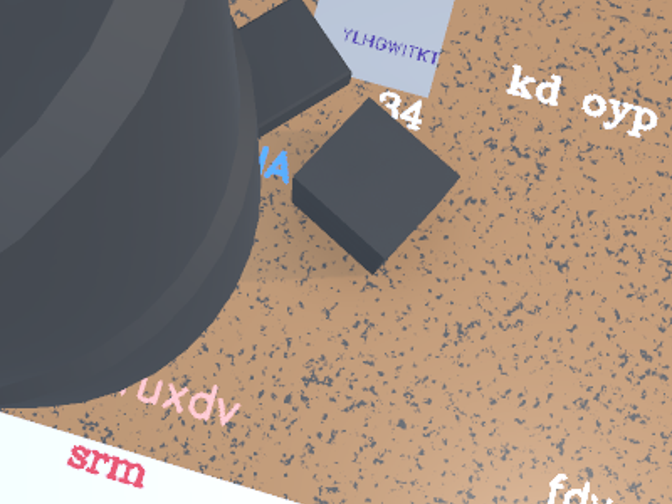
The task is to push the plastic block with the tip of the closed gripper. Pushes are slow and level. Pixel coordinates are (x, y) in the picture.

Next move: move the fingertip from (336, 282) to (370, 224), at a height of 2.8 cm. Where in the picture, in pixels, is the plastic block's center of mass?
(370, 189)

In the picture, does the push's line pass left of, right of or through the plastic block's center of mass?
Right of it

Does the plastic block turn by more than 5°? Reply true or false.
true
